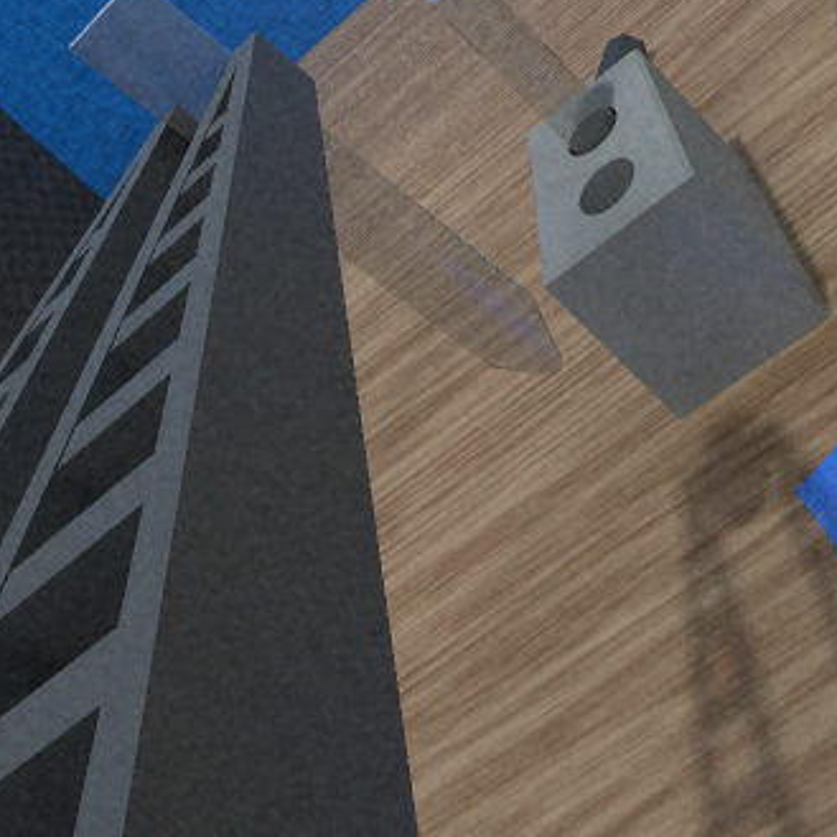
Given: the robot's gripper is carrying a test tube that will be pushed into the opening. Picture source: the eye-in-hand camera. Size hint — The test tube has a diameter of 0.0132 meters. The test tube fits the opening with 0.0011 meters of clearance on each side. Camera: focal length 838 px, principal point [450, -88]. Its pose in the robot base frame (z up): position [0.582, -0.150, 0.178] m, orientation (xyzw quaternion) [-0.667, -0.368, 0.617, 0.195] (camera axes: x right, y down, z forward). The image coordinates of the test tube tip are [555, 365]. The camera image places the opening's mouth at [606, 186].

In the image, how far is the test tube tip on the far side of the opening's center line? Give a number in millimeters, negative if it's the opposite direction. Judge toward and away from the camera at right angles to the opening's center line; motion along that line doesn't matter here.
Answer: -36

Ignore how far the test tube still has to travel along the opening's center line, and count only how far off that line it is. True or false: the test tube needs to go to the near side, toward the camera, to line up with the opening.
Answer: False

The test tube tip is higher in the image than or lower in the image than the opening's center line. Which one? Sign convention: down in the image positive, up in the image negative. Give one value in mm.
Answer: 31

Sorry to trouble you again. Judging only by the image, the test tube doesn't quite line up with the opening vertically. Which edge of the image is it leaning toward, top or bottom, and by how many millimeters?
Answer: Bottom, 31 mm

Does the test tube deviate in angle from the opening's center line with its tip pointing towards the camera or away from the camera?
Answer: Away

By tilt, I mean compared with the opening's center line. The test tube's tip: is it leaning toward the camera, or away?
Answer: away

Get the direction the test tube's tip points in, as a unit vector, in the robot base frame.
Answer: [-0.10, 0.04, -0.99]

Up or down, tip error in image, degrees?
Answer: Up 4°

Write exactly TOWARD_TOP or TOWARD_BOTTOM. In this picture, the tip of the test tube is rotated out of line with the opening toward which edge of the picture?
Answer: TOWARD_TOP

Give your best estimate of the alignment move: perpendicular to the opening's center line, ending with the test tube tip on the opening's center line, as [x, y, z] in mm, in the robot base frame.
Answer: [-44.9, 14.9, 0.0]

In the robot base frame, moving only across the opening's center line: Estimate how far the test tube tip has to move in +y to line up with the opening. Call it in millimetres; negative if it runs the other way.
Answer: 15

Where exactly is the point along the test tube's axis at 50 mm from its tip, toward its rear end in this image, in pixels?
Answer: [336, 194]

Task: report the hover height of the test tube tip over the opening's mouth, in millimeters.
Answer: 6 mm

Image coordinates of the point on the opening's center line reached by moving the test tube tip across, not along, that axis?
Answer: [589, 168]

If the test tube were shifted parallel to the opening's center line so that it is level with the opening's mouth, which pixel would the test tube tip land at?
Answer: [578, 386]
